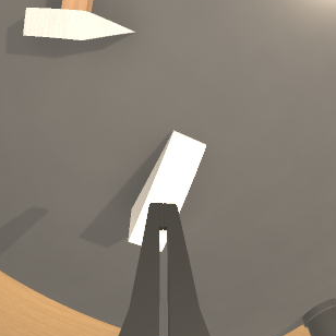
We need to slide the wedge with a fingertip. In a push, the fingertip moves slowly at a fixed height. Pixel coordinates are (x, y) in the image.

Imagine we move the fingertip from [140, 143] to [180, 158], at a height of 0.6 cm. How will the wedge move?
It slides, and turns clockwise by about 25° (seen from above).
